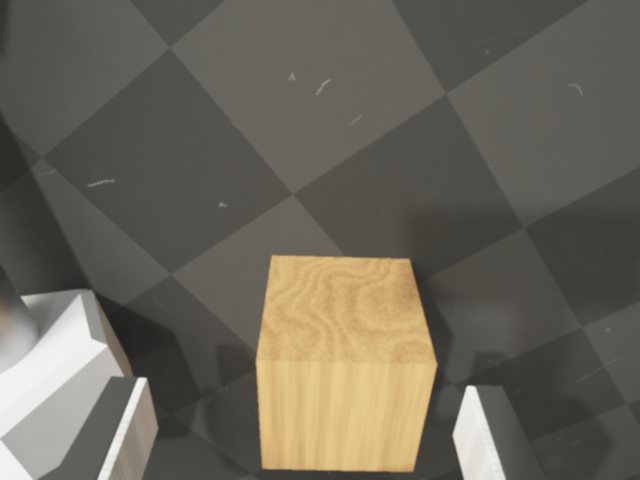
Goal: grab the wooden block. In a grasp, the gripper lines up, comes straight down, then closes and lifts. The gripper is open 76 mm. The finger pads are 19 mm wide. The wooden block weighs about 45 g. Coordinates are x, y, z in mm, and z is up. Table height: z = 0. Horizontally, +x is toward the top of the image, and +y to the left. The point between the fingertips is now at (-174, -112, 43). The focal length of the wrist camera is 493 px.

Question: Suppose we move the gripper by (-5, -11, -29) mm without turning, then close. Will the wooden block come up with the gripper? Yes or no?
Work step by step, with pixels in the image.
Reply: Open fingertips: (220, 335) and (471, 342)
Their height above the table: 14 mm
Way in: clear.
The fingers overlap it by 29 mm from their tips.
Width at the pads: 40 mm
Once gripped, the pads press on it head-on.
Weight: about 45 g
Center of mass: (339, 359), 1 mm horizontally from the middle of where it's gripped
The pads can hold that.
Answer: Yes
